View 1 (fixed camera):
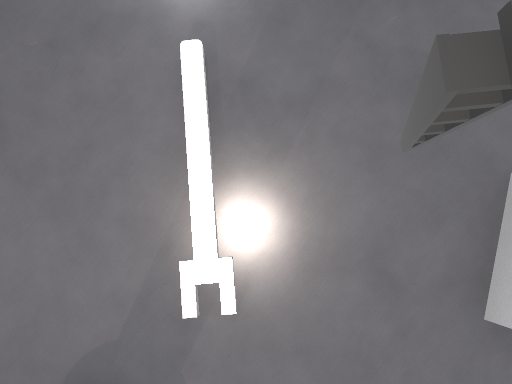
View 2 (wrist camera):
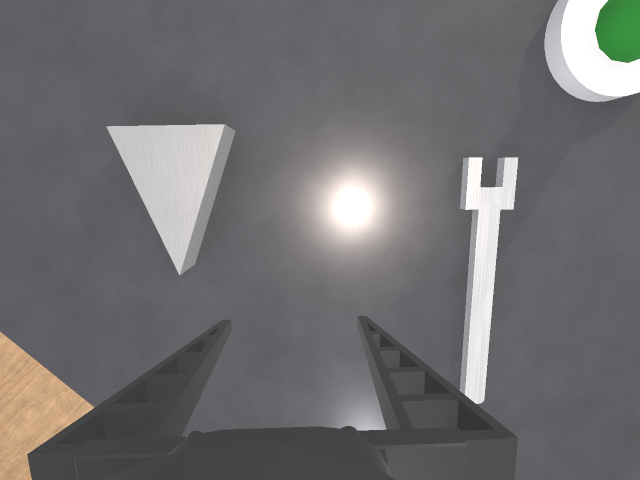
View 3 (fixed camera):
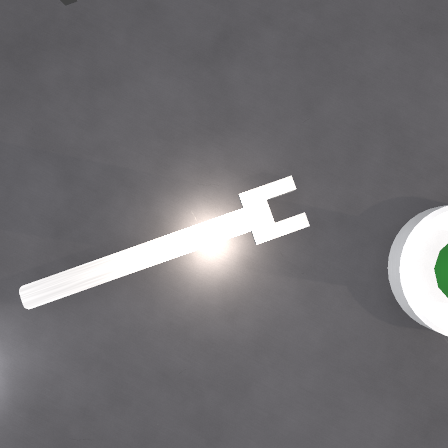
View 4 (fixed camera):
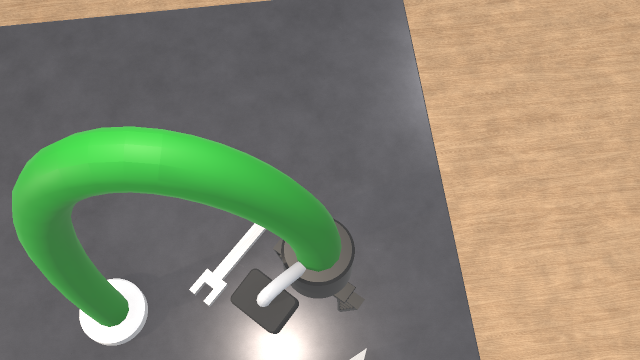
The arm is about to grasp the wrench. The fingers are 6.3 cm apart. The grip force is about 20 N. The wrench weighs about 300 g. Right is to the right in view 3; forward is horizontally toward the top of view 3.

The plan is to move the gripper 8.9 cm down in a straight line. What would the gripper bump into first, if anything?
Nothing
